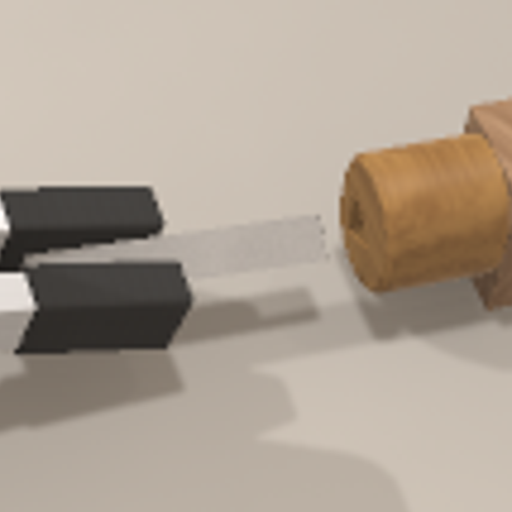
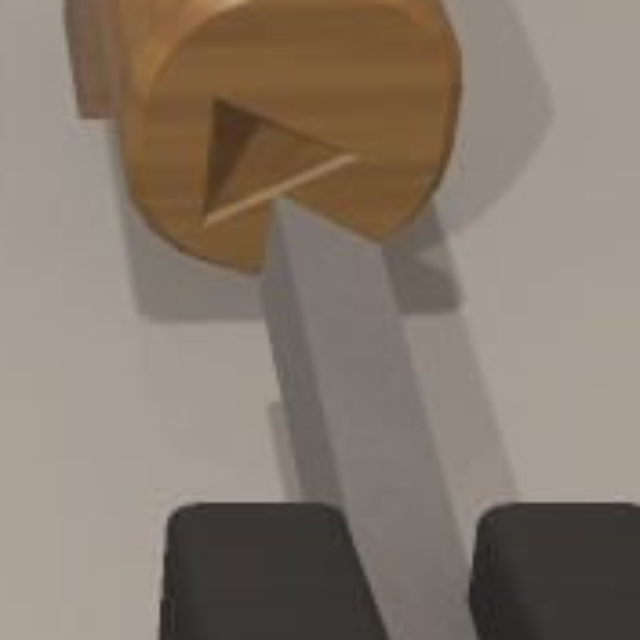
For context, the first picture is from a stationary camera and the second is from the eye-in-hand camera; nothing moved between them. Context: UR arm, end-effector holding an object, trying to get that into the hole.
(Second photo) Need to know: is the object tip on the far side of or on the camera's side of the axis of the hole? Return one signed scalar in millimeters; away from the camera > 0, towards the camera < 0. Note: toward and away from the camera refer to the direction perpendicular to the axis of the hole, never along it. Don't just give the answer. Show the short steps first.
The second photo: leading end at (303, 239), hole at (258, 160)
The first photo: leading end at (319, 238), hole at (356, 223)
Let g be the gap along the axis, d the offset away from the second photo's camera, and s the offset to the right in the second photo
s ≈ 1.6 mm
In the second photo it looks 5.5 mm out along the axis: 0.68 g + 0.74 d - 0.01 s = 5.5
In the first photo it looks 6.8 mm out along the axis: 0.94 g + 0.21 d - 0.26 s = 6.8
Solving: g = 7.6 mm, d = 0.5 mm
Answer: 0.5

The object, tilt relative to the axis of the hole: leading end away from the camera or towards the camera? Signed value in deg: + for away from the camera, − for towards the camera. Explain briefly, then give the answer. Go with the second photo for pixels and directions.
Leading end at (303, 239)
30 mm back along its center line: (391, 610)
If it were straight, that would be at (402, 623)
The difference has a component of 14.4 px towards the camera
At about 11.82 px/mm, that's 14.4 / 11.82 = 1.2 mm
Its back end leans asin(1.2 / 30) = 2° that way, so its leading end points away from the camera
Answer: 2
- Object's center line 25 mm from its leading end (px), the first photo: (183, 258)
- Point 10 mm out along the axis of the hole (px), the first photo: (303, 233)
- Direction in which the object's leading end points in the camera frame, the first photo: [0.96, -0.13, 0.26]
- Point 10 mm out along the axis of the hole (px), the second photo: (283, 265)
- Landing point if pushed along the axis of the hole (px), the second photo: (283, 161)
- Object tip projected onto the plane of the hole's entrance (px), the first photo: (359, 231)
